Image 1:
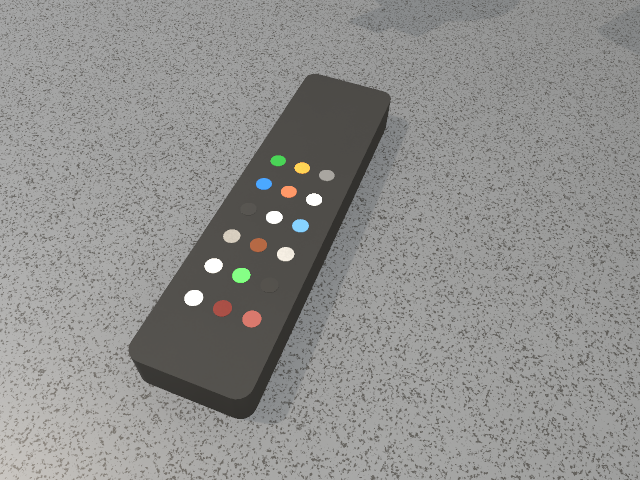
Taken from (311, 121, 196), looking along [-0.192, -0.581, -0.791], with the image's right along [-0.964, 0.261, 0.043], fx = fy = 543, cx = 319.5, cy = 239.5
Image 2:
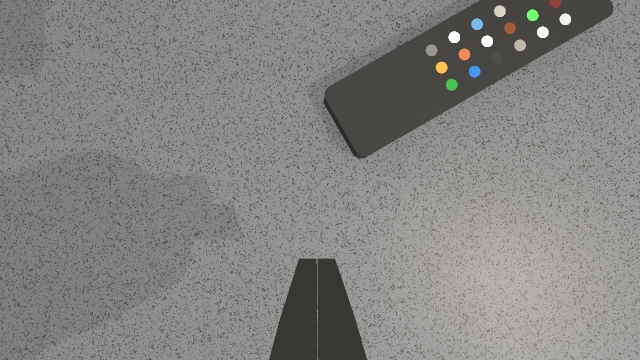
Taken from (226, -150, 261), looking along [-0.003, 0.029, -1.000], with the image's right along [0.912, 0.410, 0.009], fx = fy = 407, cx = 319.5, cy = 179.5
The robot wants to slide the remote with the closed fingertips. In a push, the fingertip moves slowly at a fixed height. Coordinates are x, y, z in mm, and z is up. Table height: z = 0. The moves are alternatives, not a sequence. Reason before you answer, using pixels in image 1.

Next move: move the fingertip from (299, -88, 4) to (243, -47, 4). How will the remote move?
Center of mass: (285, 212)
Path: (217, 150) to (347, 189)
Looking along the push, its line passes 29 mm left of the center of mass.
Pushing on the left turns it clockwise.
Answer: It slides, and turns clockwise by about 30° (seen from above).

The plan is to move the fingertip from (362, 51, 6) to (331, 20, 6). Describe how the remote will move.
Center of mass: (285, 212)
Path: (90, 456) to (176, 350)
The line of the push goes through the center of mass.
That leaves almost no lever to turn it.
Answer: It slides along with almost no turn.
